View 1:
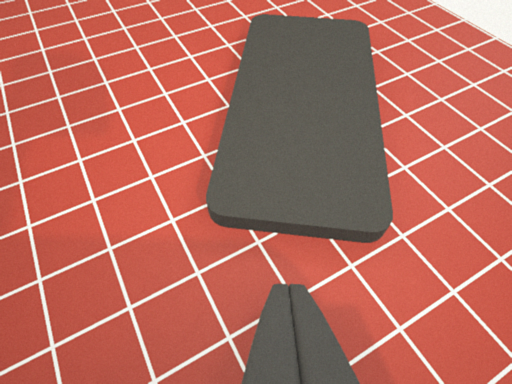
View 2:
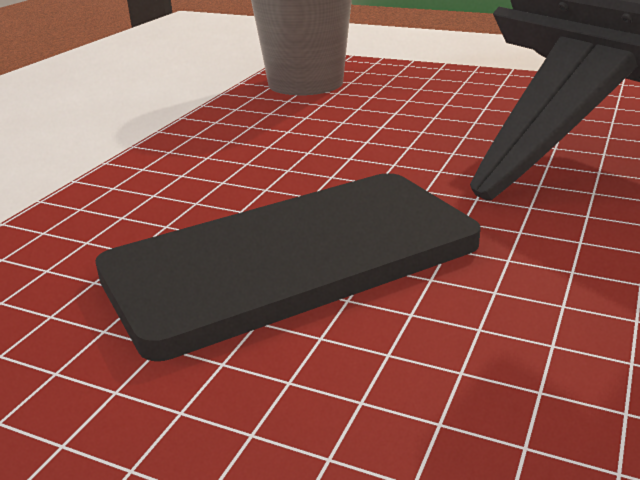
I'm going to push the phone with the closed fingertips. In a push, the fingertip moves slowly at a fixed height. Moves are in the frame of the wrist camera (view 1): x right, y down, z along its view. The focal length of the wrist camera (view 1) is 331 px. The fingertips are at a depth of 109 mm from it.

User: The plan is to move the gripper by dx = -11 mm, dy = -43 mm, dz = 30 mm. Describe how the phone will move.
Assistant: It slides, and turns clockwise by about 10° (seen from above).

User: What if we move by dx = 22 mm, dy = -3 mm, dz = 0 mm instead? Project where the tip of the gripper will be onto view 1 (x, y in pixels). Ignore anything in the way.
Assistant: (355, 281)
